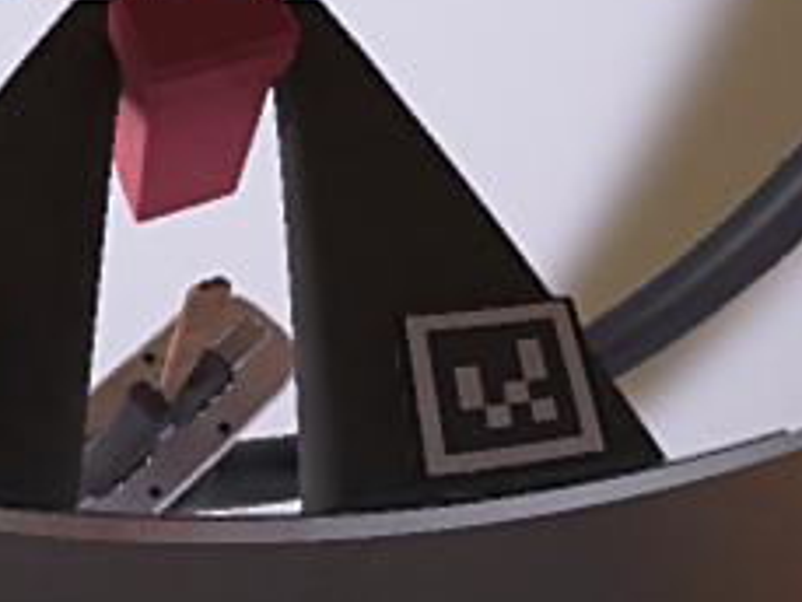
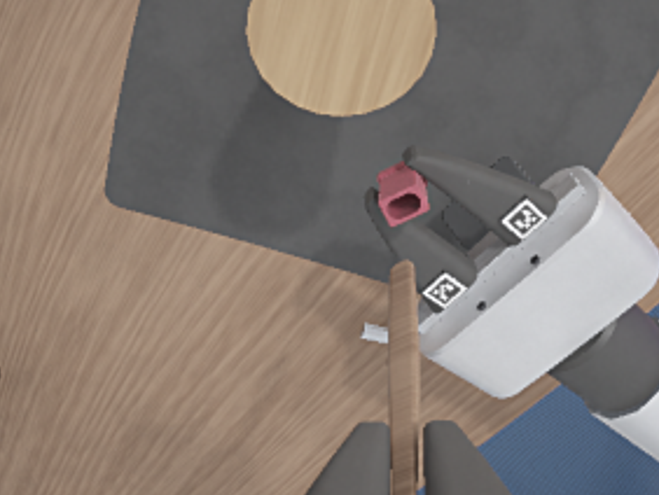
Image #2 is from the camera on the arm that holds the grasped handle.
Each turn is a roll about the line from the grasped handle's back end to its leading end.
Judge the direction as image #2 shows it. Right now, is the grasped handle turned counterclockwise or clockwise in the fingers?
counterclockwise

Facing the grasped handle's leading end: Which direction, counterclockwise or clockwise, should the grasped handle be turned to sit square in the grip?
counterclockwise
